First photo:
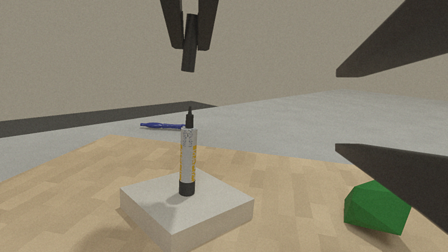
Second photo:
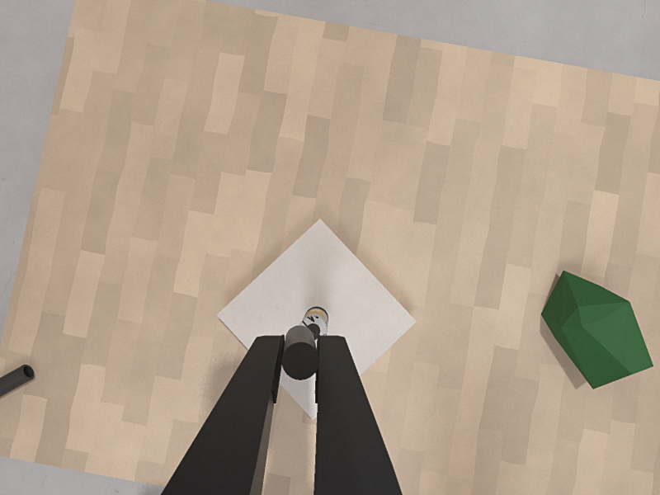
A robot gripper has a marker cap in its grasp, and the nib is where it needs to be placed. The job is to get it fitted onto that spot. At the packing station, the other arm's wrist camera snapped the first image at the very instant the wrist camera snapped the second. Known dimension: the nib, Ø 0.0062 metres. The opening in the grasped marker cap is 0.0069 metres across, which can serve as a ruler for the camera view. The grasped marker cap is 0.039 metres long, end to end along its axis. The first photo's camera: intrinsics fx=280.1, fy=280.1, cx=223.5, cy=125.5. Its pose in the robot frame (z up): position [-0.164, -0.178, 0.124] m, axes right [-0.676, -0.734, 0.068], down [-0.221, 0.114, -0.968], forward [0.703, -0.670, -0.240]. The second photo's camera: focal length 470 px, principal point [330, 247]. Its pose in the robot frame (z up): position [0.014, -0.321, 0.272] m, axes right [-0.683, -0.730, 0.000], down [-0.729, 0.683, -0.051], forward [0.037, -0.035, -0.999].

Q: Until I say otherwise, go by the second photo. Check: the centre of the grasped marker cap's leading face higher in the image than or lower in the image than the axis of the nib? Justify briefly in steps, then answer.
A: Leading end at [299, 339], nib at [311, 336]
Gap along the axis ≈ 24.6 mm
Pushed straight on, it lands at [303, 330]
Its miss has a component of 5.5 px up in the image
Scale that way ≈ 2.59 px/mm
Offset = 5.5 / 2.59 = 2.1 mm
Final answer: higher
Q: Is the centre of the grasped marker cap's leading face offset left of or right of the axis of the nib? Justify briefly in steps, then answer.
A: Leading end at [299, 339], nib at [311, 336]
Gap along the axis ≈ 24.6 mm
Pushed straight on, it lands at [303, 330]
Its miss has a component of 8.0 px left
Scale that way ≈ 2.57 px/mm
Offset = 8.0 / 2.57 = 3.1 mm
Final answer: left
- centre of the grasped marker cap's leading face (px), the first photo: [187, 71]
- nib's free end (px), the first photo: [190, 106]
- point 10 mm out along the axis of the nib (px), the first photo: [190, 92]
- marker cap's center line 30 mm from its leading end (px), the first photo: [192, 28]
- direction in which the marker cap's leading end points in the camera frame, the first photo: [-0.14, 0.96, 0.24]
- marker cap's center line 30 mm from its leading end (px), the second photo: [300, 355]
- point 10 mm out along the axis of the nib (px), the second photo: [310, 339]
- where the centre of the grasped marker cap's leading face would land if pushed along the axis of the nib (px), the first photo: [186, 105]
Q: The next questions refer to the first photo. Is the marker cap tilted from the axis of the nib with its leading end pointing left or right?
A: left
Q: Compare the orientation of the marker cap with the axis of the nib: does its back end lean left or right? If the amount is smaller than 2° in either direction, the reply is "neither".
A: right
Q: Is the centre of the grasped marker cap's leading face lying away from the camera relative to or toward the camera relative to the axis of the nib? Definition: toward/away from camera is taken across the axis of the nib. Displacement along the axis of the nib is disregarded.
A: away
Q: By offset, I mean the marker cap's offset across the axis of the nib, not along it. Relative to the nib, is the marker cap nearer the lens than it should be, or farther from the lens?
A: Farther
